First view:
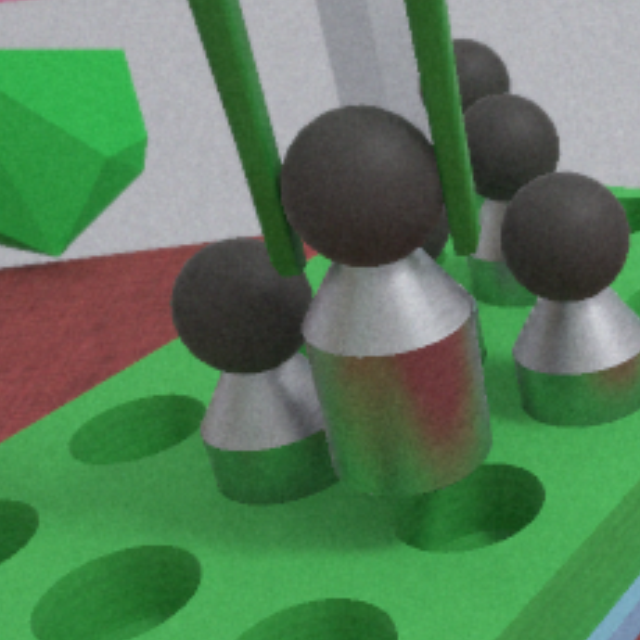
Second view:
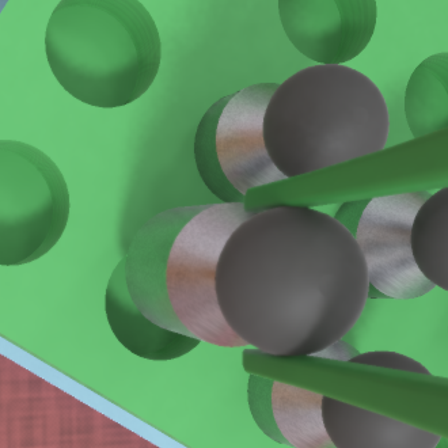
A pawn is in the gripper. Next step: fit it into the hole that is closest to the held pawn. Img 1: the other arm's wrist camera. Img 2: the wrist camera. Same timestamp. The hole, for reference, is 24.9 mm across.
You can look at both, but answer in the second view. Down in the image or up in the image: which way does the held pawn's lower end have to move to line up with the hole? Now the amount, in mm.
6.6 mm down

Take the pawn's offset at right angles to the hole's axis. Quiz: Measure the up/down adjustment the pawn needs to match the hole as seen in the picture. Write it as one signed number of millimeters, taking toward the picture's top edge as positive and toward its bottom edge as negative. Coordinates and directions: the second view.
-6.6 mm

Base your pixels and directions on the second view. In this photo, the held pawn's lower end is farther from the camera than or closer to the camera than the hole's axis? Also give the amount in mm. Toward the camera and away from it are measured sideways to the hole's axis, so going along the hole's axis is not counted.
0.4 mm farther

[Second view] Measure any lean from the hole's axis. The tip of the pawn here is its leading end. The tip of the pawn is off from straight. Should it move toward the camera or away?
toward

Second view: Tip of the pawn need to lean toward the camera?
Yes

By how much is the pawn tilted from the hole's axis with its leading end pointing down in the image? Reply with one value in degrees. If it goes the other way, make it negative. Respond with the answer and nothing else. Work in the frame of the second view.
-3
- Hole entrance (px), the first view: [467, 505]
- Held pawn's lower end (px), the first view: [413, 451]
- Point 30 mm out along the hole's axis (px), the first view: [431, 338]
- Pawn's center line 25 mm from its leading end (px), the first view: [386, 309]
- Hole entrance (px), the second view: [161, 301]
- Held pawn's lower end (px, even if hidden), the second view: [184, 269]
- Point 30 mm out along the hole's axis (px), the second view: [224, 305]
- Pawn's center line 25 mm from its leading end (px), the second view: [236, 275]
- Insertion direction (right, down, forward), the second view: [-0.29, -0.02, 0.96]
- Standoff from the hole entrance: 10.8 mm
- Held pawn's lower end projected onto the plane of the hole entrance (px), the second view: [164, 270]
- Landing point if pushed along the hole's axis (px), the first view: [427, 508]

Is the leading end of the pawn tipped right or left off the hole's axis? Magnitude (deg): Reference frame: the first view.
2 degrees left

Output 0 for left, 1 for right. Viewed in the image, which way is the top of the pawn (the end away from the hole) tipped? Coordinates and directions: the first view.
1

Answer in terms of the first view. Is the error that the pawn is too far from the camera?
Yes

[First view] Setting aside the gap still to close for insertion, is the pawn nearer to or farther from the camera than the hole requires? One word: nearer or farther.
farther
